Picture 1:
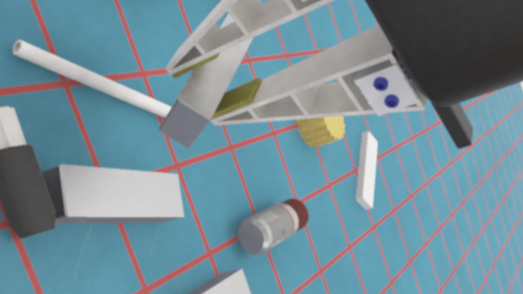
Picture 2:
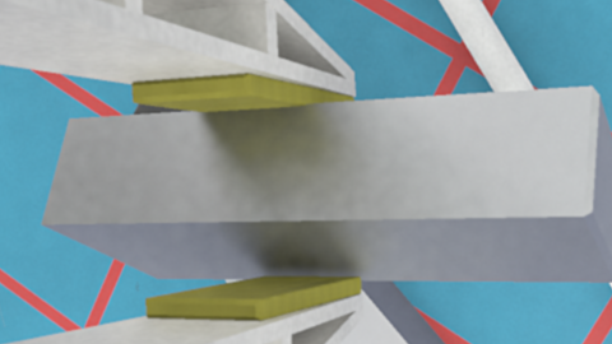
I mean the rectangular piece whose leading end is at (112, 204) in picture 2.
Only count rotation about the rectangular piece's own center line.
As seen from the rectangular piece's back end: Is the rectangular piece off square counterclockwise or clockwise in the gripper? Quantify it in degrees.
Clockwise, 23.4 degrees
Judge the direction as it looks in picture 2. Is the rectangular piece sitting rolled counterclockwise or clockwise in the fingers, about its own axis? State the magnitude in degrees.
Clockwise, 23.4 degrees
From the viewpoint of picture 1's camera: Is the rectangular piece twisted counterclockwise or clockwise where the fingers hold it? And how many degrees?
Counterclockwise, 23.4 degrees
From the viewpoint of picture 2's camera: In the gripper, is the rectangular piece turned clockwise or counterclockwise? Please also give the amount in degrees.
Clockwise, 23.4 degrees
